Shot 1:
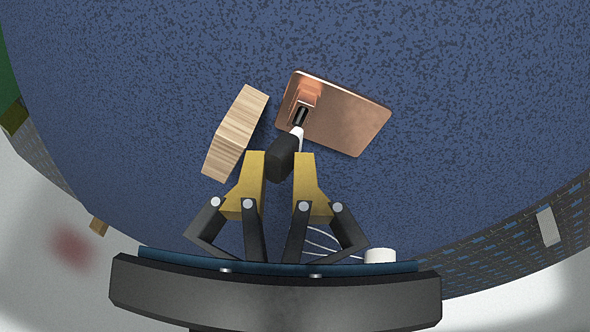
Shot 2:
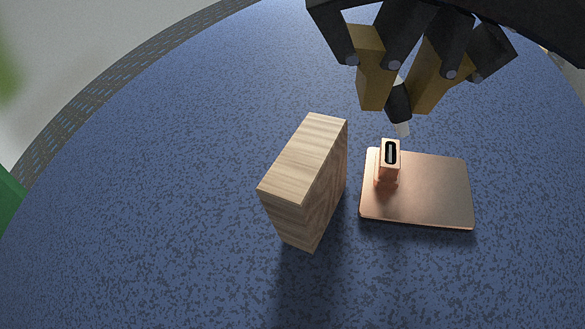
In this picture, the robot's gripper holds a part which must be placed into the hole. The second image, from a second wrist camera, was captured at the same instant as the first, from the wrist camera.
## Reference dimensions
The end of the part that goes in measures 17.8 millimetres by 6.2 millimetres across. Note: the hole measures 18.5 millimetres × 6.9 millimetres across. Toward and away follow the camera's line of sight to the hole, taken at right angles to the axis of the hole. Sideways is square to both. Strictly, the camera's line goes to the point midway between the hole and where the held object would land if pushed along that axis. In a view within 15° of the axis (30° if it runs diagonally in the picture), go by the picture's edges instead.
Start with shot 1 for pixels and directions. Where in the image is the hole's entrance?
(300, 117)

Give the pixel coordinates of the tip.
(297, 139)

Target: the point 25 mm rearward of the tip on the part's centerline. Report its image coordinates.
(276, 164)

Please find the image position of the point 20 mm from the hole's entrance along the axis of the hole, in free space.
(294, 138)

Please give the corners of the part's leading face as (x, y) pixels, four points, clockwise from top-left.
(294, 125), (304, 128), (301, 153), (292, 149)

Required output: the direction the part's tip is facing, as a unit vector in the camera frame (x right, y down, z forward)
[0.44, -0.59, 0.68]

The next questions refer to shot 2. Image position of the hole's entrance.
(390, 152)

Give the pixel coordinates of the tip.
(399, 127)

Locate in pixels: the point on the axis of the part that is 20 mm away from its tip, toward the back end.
(392, 94)

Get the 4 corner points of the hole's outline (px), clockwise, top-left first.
(385, 140), (396, 141), (396, 165), (384, 163)

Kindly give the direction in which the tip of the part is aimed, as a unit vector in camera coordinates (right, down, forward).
[0.42, 0.68, 0.59]

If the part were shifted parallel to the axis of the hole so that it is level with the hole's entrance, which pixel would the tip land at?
(394, 152)

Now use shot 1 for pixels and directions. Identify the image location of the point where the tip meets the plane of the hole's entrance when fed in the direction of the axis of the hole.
(303, 118)

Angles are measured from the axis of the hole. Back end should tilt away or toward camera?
away

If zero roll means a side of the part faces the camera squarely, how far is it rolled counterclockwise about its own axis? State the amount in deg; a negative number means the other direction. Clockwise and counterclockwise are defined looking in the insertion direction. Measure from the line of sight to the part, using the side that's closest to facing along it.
+27

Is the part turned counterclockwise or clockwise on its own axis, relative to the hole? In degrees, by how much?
Counterclockwise, 16°

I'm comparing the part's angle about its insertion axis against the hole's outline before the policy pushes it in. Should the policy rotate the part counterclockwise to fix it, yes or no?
No.

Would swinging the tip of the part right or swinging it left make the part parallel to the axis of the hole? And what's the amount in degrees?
Left, 17°

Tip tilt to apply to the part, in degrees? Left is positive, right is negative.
+17°
